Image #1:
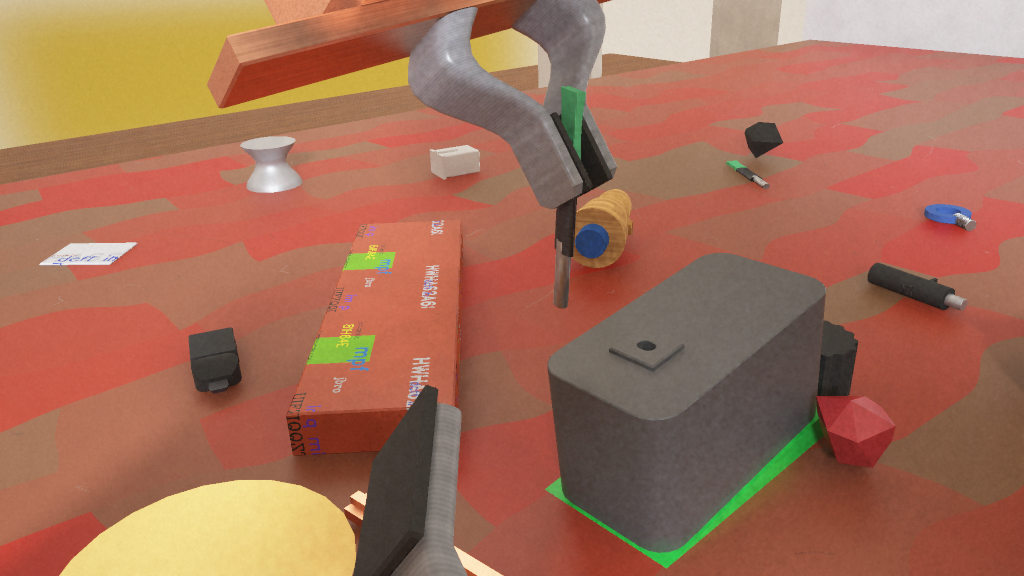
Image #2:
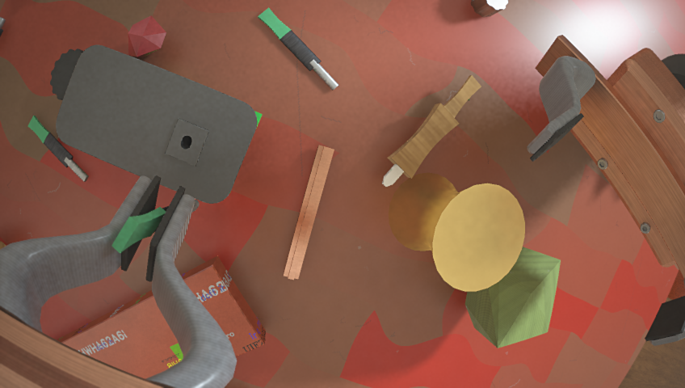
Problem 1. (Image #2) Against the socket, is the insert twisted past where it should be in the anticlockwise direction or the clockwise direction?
clockwise
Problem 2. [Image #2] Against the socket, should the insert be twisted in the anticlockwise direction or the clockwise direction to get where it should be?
anticlockwise
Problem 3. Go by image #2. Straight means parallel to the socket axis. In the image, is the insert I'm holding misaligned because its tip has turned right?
Yes
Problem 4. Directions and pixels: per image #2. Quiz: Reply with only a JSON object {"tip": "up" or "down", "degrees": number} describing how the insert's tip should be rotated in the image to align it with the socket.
{"tip": "up", "degrees": 6}
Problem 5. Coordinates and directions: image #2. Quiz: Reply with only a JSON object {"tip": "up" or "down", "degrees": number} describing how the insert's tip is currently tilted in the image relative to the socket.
{"tip": "down", "degrees": 6}
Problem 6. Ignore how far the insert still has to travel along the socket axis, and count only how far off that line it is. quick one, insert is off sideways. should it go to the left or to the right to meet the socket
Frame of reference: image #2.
to the left
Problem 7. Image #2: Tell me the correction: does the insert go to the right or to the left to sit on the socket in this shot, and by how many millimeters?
To the left, 3.3 millimeters
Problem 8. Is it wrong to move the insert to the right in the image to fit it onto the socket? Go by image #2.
Yes
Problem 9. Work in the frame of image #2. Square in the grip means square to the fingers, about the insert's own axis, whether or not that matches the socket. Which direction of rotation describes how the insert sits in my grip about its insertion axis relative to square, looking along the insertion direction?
Clockwise
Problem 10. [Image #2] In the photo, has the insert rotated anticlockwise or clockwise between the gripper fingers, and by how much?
It has rotated 16° clockwise between the fingers.
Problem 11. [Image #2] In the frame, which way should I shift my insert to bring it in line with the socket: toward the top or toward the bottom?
top
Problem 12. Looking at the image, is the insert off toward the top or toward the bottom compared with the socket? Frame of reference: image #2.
It's off toward the bottom of the image.
